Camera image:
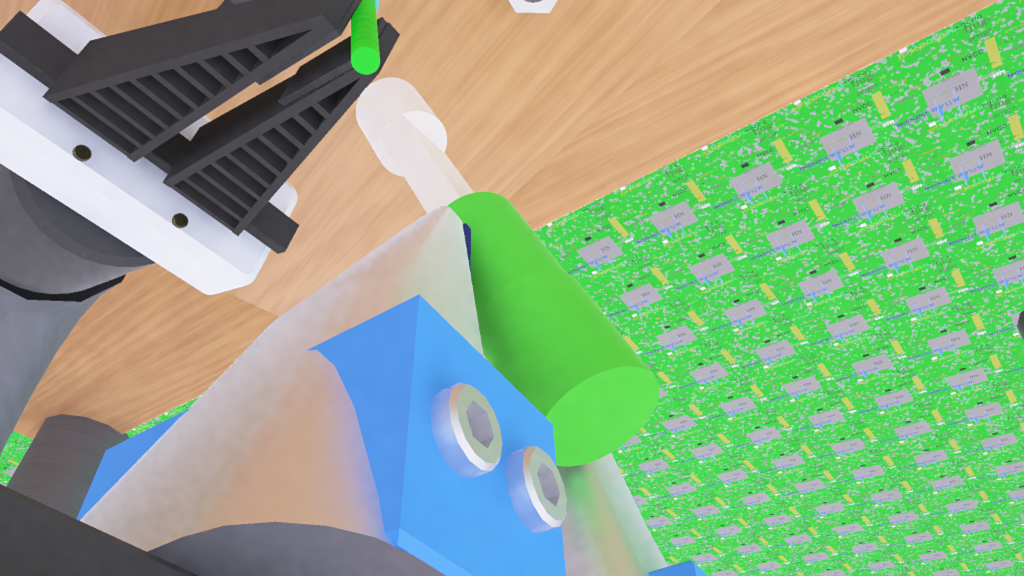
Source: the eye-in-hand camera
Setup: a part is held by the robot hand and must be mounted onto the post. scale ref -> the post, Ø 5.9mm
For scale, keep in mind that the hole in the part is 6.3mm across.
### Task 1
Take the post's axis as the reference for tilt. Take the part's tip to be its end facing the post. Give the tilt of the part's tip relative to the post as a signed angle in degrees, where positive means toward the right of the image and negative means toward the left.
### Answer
-14°
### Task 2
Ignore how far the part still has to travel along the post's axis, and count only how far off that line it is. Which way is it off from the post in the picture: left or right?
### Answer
Right
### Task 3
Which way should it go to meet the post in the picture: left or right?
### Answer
Left
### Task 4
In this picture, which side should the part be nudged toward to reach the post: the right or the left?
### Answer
It should be nudged toward the left.
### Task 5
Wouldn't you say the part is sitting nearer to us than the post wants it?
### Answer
Yes
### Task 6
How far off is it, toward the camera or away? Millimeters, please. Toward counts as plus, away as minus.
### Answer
+1.1 mm
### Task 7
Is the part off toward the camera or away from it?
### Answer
toward
